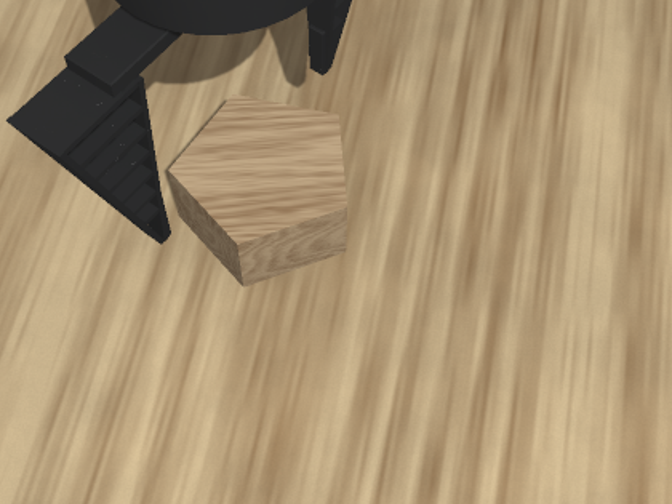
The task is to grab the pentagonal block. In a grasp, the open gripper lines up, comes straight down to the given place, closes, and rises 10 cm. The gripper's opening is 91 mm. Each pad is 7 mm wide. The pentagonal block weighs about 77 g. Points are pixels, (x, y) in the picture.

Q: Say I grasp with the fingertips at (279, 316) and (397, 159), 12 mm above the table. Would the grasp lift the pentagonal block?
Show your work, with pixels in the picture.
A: Way in: clear.
The fingers overlap it by 23 mm from their tips.
They only catch its edge, so the first finger pushes it aside.
Answer: No.
